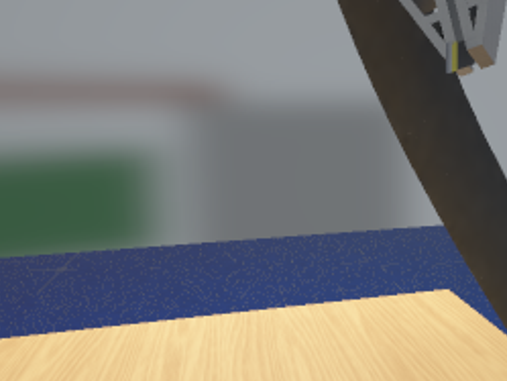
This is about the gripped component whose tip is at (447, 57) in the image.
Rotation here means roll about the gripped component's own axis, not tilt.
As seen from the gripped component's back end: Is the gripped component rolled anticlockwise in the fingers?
yes
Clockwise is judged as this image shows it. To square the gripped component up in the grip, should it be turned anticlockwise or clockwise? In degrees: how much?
anticlockwise, 20 degrees
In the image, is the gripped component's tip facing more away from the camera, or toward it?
toward
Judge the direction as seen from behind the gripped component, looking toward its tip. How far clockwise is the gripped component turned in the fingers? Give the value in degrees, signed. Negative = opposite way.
-20
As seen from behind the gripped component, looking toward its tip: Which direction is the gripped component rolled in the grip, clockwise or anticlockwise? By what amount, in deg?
anticlockwise, 20 degrees
